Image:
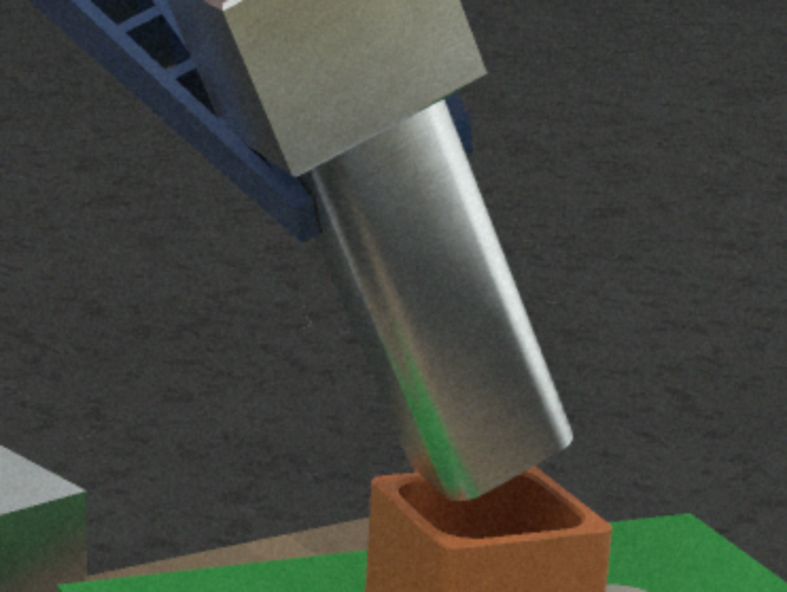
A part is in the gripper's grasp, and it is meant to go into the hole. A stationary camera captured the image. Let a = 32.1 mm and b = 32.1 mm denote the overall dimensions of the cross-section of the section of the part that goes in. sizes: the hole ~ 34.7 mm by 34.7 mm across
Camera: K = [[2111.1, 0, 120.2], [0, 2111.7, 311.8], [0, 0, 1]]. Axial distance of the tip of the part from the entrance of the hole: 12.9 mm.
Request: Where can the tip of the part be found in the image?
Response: (489, 447)
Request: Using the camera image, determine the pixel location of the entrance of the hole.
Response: (488, 502)
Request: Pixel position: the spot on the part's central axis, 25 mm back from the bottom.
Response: (452, 356)
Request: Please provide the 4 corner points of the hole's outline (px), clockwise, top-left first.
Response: (387, 480), (522, 466), (594, 524), (452, 540)
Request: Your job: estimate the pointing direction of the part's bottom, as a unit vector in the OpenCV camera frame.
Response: [0.40, 0.84, 0.38]
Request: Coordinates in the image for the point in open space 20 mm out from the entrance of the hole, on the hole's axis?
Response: (495, 419)
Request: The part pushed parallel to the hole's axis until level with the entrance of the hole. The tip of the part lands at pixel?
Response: (485, 500)
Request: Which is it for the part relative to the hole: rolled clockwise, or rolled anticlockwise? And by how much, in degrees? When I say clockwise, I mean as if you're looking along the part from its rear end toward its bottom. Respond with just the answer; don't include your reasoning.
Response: 1° clockwise
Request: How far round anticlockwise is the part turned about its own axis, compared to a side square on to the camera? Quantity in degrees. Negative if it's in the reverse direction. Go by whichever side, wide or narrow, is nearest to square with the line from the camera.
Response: 15
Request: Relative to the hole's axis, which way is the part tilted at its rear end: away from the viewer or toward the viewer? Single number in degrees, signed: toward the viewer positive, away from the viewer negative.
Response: 11
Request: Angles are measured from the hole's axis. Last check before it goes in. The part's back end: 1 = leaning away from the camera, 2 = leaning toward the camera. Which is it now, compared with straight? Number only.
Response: 2
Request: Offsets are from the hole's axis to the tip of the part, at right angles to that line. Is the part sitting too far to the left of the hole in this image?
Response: Yes
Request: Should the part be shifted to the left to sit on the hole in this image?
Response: No
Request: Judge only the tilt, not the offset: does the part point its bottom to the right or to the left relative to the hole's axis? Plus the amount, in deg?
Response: 23° right
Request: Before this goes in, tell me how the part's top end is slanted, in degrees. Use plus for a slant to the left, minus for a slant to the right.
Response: +23°
